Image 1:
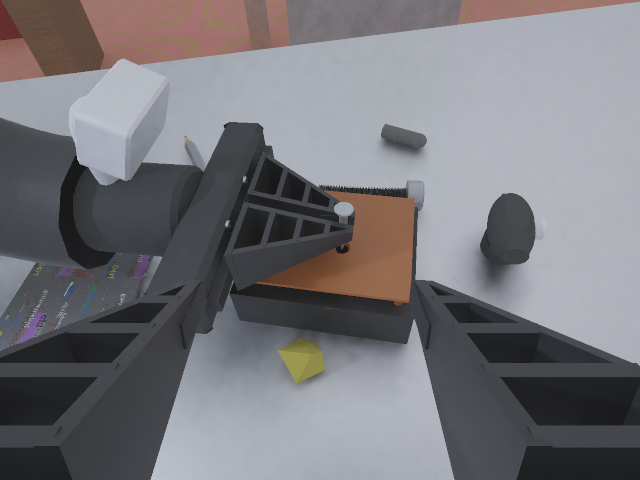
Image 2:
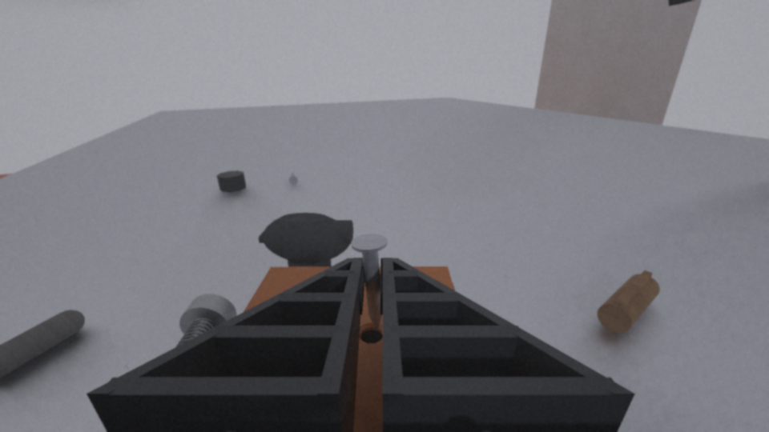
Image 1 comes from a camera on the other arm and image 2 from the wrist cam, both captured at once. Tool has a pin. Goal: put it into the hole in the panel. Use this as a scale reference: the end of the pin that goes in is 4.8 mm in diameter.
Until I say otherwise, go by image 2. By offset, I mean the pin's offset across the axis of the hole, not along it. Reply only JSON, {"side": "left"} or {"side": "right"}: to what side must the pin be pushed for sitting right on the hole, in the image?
{"side": "left"}
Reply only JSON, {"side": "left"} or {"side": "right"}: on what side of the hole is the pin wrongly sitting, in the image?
{"side": "right"}
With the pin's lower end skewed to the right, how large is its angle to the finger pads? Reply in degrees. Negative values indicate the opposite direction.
+4
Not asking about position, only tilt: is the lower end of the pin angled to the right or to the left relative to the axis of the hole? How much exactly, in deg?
Right, 3 deg
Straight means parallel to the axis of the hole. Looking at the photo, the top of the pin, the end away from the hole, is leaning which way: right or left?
left
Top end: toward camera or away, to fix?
toward
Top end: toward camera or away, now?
away
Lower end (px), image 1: (341, 248)
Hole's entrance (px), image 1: (342, 247)
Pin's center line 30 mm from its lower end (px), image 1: (343, 211)
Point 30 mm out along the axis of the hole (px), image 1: (342, 212)
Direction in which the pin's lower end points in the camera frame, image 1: [0.01, 0.67, 0.74]
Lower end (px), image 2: (377, 330)
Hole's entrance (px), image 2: (371, 332)
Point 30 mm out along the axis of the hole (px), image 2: (368, 253)
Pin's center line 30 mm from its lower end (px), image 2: (369, 249)
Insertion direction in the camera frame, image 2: [0.02, 0.91, 0.42]
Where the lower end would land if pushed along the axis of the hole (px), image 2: (377, 332)
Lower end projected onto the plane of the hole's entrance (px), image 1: (341, 249)
